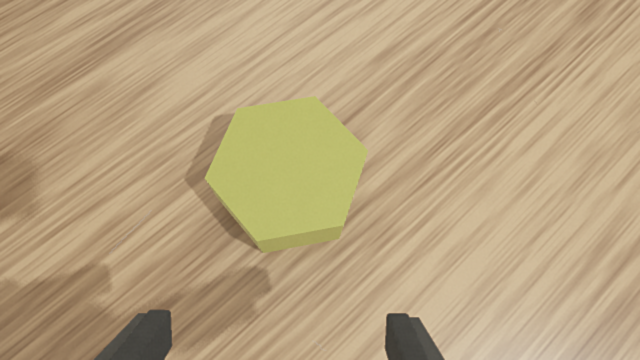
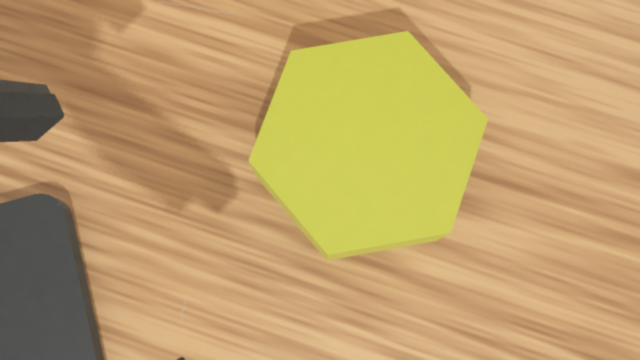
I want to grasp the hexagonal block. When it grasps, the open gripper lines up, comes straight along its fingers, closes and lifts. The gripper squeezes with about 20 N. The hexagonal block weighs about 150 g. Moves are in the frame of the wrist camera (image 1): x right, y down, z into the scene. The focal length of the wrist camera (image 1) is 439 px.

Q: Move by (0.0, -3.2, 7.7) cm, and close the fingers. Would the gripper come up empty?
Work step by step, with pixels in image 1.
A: Open fingertips: (223, 214) and (362, 217)
Their height above the table: 3.7 cm
Way in: clear.
Between the pads: nothing. They close 0.2 cm short of it.
Answer: Yes
